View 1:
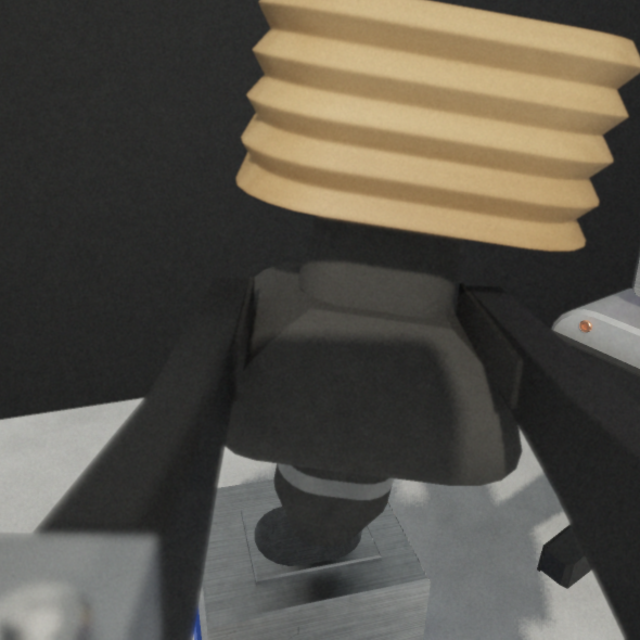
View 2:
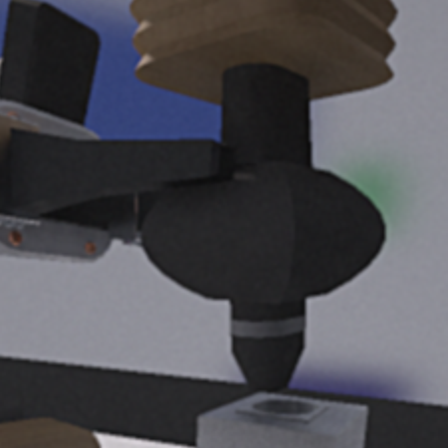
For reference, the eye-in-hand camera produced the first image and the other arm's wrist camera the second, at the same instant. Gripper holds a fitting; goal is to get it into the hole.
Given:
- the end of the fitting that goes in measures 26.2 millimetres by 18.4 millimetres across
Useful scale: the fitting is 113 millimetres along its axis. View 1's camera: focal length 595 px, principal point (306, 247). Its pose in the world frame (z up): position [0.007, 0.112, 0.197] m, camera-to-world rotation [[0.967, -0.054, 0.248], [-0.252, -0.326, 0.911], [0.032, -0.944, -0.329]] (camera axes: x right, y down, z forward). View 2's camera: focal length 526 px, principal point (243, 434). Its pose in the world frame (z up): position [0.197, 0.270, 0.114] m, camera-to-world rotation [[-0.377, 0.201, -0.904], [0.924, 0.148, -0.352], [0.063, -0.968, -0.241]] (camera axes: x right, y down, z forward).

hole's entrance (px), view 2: (285, 406)
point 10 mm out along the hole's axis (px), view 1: (309, 498)
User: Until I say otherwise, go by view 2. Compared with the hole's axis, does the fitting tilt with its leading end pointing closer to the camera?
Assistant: no
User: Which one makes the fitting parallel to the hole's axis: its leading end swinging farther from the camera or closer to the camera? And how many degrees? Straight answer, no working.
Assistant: 6° closer
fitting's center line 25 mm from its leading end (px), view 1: (341, 440)
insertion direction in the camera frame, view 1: [-0.03, 0.94, 0.33]
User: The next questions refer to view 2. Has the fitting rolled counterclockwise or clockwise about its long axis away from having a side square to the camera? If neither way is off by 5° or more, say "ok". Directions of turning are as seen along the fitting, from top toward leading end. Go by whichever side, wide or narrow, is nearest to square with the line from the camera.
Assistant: clockwise
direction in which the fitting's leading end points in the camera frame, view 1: [-0.16, 0.93, 0.33]
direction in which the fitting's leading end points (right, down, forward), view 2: [0.02, 0.94, 0.34]
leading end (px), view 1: (321, 528)
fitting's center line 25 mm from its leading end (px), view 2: (268, 305)
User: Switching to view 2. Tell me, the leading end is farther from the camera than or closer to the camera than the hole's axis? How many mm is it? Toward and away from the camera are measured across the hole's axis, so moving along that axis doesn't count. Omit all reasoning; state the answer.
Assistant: 0 mm
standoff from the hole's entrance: 6 mm
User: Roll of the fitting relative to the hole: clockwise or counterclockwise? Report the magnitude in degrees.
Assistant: 14° clockwise
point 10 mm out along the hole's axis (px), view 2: (288, 374)
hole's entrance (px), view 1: (308, 531)
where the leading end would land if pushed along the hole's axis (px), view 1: (320, 547)
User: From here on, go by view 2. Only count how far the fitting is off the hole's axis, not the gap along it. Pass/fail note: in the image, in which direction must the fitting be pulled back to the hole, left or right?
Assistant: Right
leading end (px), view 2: (269, 387)
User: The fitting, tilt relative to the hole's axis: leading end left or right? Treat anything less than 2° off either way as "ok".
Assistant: right
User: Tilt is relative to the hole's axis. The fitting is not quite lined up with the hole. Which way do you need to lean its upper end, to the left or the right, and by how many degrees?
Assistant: To the right, 4°
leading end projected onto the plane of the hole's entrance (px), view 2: (267, 404)
